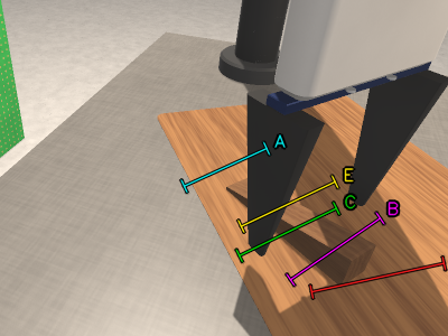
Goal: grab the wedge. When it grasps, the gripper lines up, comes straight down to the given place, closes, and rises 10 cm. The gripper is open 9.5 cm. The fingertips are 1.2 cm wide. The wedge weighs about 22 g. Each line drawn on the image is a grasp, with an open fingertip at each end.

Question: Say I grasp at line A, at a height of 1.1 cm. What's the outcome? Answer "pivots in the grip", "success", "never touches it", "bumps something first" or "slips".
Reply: never touches it
